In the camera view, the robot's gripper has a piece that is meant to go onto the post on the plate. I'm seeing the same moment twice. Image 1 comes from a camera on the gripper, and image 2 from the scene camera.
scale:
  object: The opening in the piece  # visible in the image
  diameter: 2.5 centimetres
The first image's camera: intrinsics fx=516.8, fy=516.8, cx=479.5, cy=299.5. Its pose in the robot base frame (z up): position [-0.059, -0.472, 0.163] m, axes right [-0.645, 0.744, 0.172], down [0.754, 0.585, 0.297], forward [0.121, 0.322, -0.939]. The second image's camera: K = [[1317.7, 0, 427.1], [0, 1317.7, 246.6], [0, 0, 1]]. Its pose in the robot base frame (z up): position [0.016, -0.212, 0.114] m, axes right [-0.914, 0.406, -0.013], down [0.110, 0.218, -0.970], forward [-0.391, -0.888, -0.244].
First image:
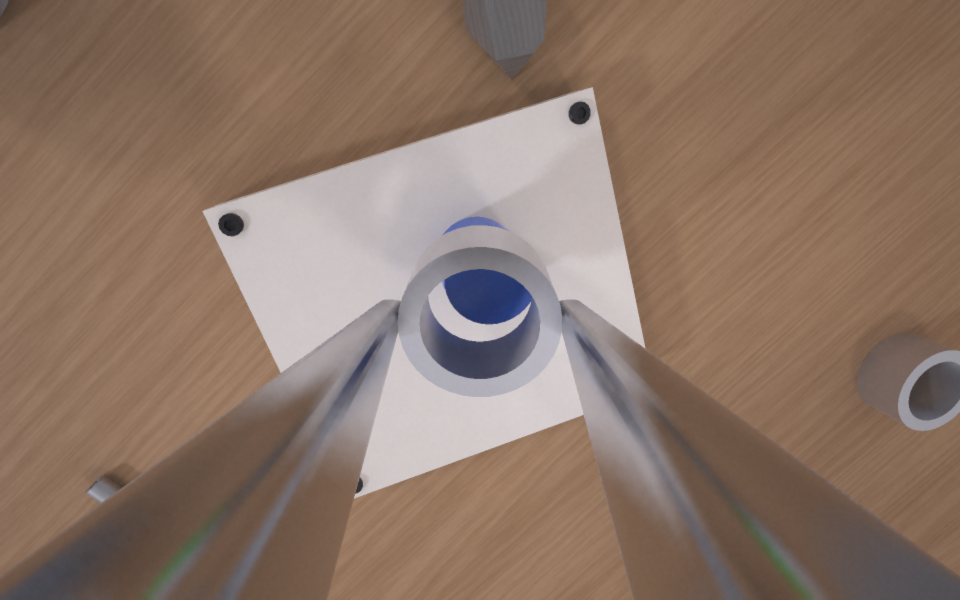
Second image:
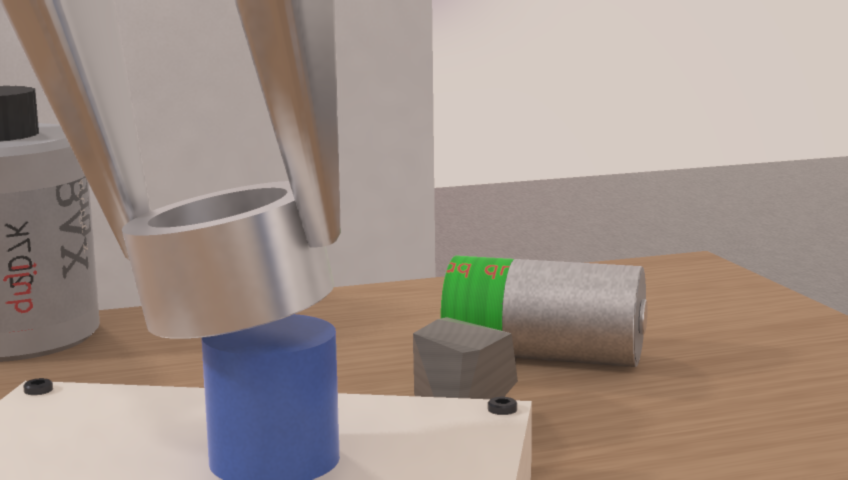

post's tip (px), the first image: [492, 279]
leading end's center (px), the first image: [480, 294]
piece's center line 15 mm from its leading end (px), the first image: [480, 319]
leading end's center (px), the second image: [241, 305]
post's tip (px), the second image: [269, 333]
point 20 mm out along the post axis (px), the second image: [264, 225]
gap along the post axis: 0.5 cm
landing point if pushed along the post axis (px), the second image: [243, 333]
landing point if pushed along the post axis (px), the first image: [476, 288]

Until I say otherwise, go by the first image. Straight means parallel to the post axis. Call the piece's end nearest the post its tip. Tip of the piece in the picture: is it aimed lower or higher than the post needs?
higher

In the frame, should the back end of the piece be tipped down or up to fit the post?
up

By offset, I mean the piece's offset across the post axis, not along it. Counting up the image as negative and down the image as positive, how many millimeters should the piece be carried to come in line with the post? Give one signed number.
-2 mm

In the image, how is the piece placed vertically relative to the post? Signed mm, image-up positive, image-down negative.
-2 mm

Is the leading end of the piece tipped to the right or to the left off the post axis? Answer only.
right

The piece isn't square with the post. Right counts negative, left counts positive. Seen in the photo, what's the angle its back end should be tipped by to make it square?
-10°

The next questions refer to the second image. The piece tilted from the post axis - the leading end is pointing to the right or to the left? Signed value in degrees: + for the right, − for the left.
+10
